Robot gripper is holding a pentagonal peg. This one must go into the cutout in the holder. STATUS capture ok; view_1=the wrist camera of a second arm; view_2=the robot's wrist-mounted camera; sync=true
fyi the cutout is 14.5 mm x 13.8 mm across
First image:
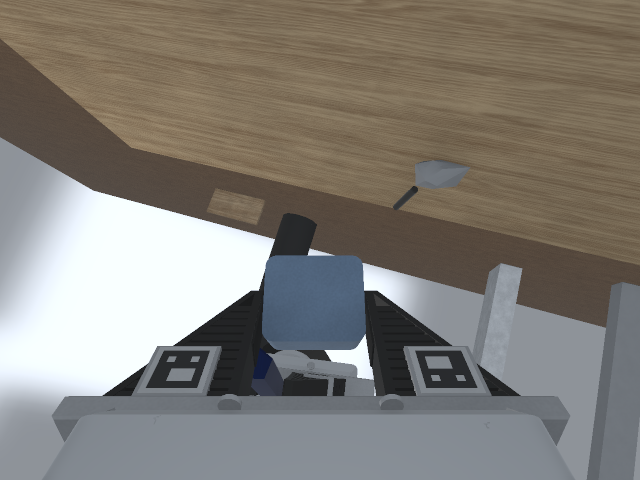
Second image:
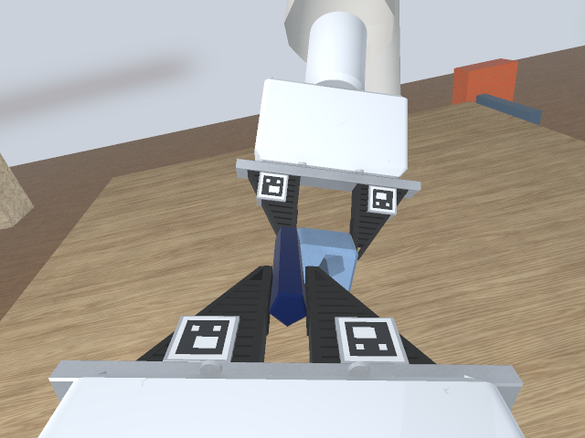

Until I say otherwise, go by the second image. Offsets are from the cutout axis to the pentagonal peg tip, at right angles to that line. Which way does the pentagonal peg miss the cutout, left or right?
left

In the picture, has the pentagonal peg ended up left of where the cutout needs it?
Yes

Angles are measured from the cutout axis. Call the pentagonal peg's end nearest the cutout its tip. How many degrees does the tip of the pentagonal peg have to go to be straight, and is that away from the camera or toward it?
6°, toward the camera

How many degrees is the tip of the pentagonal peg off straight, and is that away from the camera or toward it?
6°, away from the camera

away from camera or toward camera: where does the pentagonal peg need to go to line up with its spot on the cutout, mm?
away from camera, 19.9 mm

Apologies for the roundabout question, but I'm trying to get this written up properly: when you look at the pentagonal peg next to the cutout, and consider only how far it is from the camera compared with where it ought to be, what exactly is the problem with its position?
It's too close to the camera

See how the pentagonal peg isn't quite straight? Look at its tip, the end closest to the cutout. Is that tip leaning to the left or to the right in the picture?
Left
